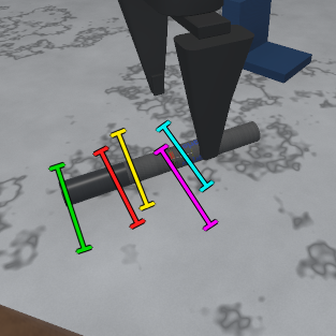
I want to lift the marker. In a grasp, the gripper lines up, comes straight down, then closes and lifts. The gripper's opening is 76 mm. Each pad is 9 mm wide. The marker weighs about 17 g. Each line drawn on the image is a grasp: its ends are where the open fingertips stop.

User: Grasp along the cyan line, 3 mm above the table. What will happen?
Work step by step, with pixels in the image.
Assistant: Open fingertips: (163, 126) and (206, 186)
Way in: clear.
The fingers overlap it by 13 mm from their tips.
Width at the pads: 16 mm
Once gripped, the pads press on it about 5° from head-on.
Weight: about 17 g
Center of mass: (168, 159), 14 mm horizontally from the middle of where it's gripped
The pads can hold that.
Answer: It's held firmly, and lifts cleanly.
